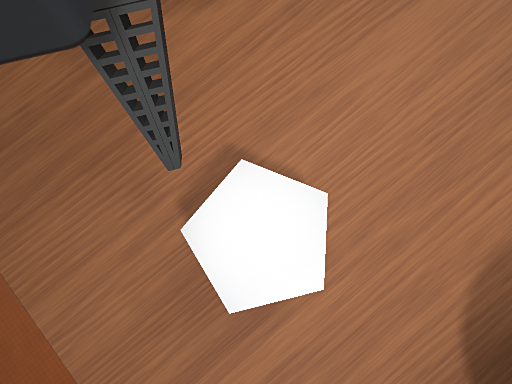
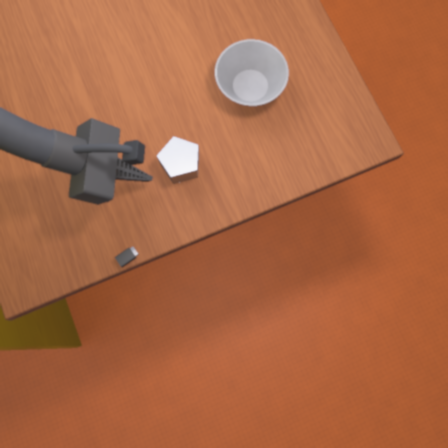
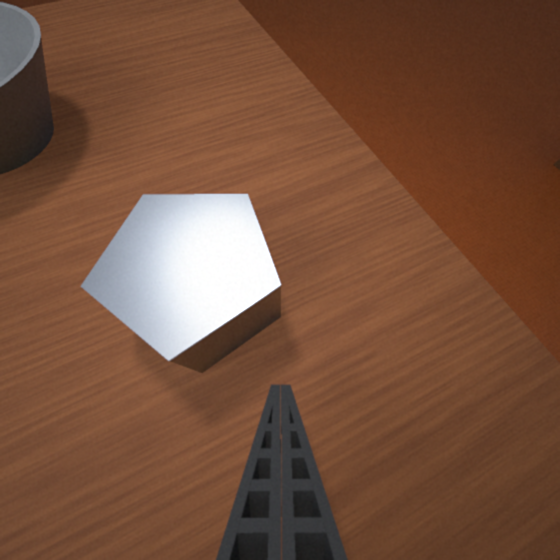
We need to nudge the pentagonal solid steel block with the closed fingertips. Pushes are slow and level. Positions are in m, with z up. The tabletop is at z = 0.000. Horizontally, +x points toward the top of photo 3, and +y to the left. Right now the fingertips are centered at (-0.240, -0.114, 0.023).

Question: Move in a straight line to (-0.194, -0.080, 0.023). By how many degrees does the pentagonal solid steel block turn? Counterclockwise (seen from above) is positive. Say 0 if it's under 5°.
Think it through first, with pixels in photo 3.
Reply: The push goes from (280, 399) to (209, 294).
In photo 3, it goes mostly up.
The center of mass is at (199, 279).
The push's line passes through the center of mass.
Pushing up, through the center of mass, slides it with almost no turn.
Answer: 0
